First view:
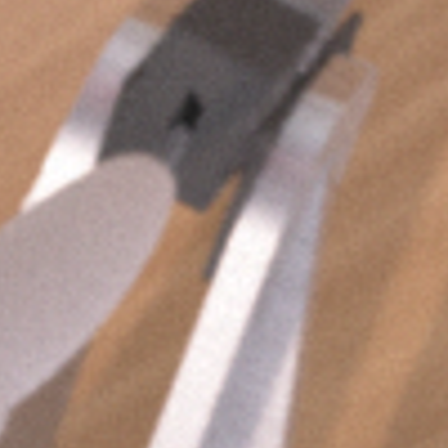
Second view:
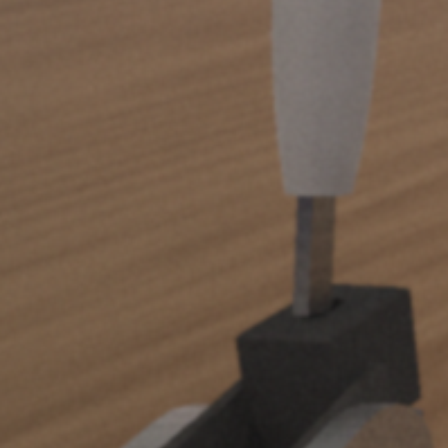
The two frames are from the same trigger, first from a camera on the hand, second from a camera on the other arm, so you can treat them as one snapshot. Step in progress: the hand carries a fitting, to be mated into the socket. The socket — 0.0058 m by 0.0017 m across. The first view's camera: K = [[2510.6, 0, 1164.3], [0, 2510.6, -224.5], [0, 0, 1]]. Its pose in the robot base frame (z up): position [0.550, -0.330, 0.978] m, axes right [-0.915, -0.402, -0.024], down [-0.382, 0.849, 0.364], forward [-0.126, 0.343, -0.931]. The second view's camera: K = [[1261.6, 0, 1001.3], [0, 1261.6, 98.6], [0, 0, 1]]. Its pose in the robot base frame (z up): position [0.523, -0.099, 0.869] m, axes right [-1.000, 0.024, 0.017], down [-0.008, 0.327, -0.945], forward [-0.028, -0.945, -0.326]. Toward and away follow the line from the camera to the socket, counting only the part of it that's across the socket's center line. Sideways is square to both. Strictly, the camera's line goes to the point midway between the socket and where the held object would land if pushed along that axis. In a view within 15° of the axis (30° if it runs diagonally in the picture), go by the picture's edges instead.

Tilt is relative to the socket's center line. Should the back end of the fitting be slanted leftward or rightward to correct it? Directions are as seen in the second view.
It should be slanted leftward.

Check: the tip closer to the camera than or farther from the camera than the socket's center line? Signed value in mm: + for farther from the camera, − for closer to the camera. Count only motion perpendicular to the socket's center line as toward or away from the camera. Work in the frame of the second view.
-2

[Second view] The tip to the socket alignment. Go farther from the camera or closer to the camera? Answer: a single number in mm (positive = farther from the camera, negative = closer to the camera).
+2

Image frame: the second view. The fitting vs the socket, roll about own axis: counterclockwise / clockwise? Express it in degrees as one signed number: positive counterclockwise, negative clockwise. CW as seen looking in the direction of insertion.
-0.1

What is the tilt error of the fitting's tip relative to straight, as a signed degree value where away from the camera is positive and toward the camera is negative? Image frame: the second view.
-8.8°

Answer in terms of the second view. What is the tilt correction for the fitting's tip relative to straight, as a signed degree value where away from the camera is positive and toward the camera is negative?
+8.8°

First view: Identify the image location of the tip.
(173, 152)

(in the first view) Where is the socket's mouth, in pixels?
(184, 122)

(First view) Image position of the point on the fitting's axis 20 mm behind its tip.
(102, 224)

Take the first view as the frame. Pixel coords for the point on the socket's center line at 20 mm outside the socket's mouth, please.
(81, 236)

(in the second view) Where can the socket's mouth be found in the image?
(326, 308)

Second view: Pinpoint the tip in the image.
(314, 312)

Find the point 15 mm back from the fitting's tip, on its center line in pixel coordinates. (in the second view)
(320, 154)

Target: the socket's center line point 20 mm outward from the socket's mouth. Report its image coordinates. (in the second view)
(303, 107)

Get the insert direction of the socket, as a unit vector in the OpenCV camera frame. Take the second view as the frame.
[-0.01, 0.97, 0.22]

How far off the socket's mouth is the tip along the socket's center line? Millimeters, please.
1 mm

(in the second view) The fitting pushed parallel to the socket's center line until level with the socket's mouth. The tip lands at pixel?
(315, 318)

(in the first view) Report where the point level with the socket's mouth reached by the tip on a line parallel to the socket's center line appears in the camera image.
(176, 149)

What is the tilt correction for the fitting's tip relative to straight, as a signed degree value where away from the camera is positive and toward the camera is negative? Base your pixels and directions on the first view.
-11.8°

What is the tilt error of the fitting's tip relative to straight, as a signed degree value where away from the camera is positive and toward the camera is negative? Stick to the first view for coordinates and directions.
+11.8°
